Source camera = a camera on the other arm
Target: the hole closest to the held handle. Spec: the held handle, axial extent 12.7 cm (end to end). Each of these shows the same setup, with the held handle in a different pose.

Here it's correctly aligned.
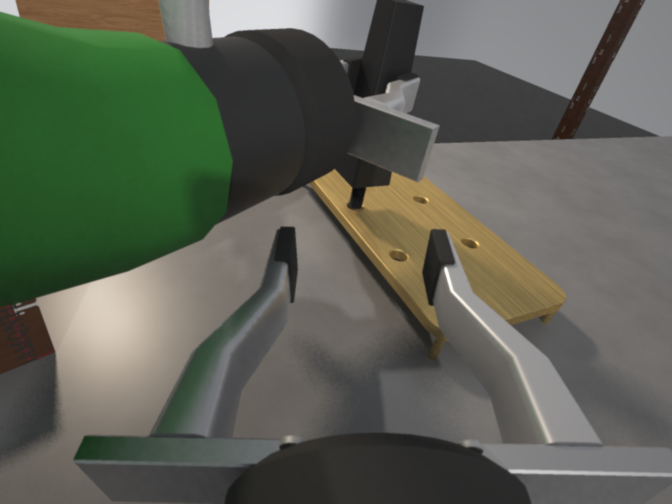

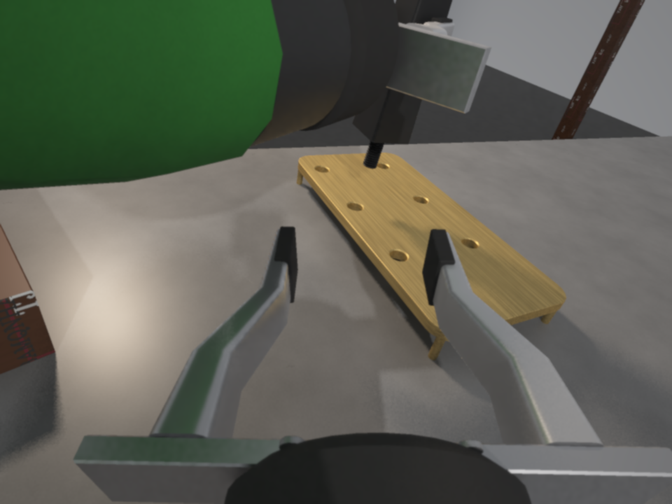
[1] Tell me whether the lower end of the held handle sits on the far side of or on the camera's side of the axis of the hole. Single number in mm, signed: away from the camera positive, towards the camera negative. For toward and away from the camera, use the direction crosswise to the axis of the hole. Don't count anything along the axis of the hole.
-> 6
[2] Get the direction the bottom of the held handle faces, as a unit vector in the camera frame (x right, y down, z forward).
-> [-0.25, 0.77, 0.58]

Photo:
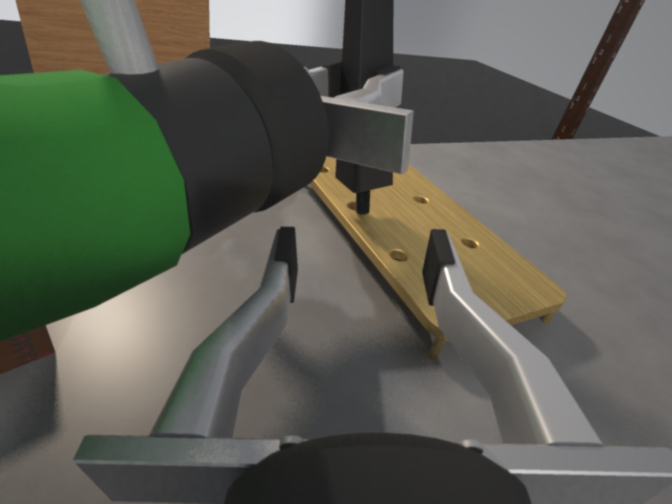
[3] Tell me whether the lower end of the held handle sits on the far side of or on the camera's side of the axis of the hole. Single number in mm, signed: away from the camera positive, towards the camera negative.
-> -9
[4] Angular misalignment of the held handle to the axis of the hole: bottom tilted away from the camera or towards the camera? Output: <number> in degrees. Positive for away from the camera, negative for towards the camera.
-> -0.4
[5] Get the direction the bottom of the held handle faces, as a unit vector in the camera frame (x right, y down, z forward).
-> [0.01, 0.82, 0.57]

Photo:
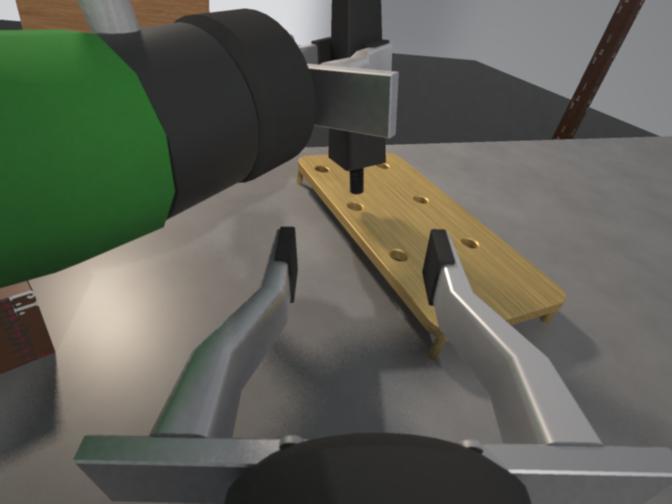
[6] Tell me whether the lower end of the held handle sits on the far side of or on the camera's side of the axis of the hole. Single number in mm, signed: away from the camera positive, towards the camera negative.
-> -2
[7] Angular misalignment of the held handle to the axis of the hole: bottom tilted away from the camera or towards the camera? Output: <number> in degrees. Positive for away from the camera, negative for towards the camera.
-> -0.4
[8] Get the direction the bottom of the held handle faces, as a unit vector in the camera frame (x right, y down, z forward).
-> [0.03, 0.82, 0.57]

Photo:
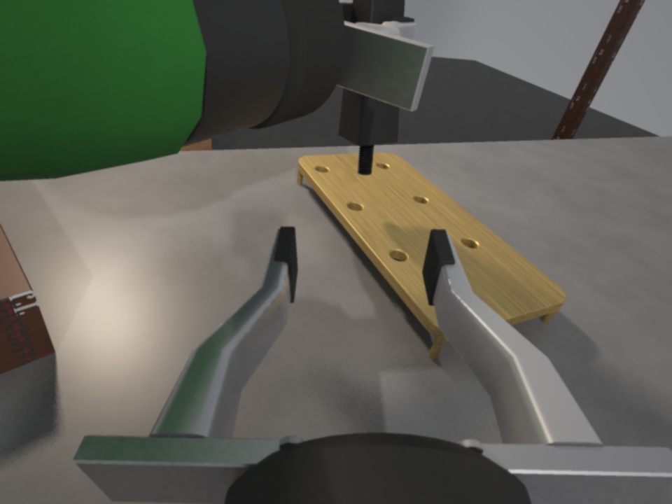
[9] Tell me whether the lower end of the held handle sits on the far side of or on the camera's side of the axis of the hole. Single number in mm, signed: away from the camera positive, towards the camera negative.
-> -1
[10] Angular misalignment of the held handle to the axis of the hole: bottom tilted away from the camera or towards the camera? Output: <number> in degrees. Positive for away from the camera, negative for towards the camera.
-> -5.3
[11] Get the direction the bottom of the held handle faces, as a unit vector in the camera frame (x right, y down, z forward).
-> [-0.04, 0.86, 0.50]
